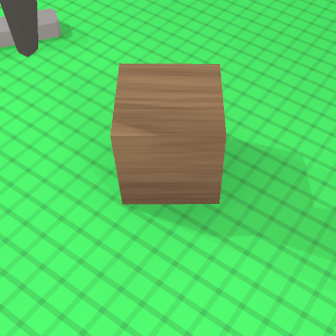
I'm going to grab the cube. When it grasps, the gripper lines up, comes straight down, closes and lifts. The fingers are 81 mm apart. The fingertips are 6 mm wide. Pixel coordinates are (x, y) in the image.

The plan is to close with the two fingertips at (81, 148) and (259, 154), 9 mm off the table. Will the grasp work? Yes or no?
Yes
